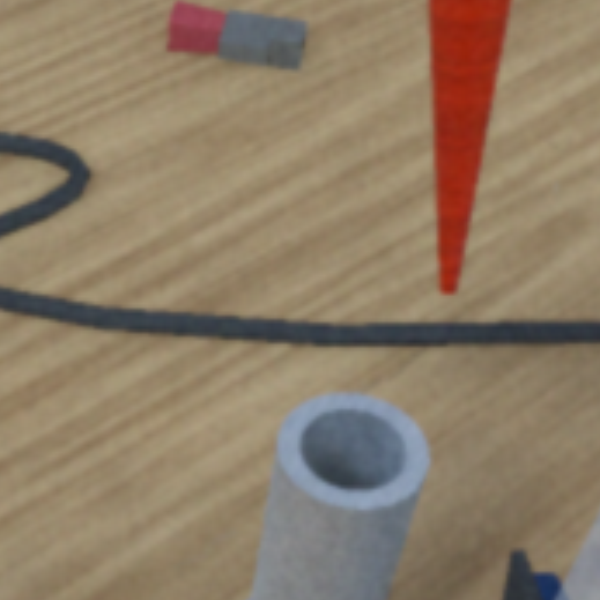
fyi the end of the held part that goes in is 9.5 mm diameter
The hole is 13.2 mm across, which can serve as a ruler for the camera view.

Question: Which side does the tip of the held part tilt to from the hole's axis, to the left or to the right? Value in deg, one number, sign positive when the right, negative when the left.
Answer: 10

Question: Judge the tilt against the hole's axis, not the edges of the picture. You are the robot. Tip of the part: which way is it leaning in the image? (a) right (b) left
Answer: a

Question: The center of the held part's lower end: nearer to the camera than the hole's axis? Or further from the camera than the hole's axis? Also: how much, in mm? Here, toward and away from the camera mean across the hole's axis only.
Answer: nearer, 2.5 mm

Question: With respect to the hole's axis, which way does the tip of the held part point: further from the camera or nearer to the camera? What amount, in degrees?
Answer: nearer, 6°
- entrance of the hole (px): (353, 449)
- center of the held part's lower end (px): (448, 289)
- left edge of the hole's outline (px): (300, 436)
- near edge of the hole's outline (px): (342, 489)
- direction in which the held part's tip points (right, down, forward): [0.08, 0.70, 0.71]
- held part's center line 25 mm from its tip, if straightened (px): (510, 71)
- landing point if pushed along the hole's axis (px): (395, 475)
